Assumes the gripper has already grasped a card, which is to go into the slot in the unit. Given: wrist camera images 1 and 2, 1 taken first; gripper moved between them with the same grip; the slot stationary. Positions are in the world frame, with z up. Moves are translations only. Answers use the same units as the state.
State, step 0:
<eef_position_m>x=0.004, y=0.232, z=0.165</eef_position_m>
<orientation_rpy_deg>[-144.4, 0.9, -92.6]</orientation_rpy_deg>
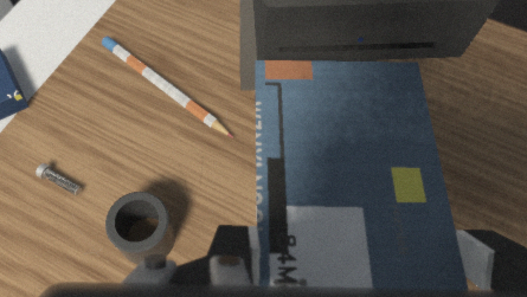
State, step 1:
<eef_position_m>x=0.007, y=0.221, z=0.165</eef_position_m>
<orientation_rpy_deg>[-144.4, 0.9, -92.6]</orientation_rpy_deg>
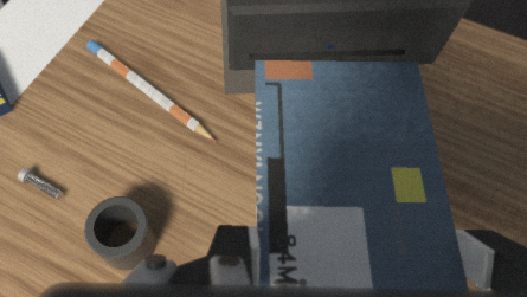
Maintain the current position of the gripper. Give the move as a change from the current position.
x=0.000, y=0.000, z=0.000
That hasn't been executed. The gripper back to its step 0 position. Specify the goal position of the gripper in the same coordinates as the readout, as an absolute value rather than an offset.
x=0.004, y=0.232, z=0.165
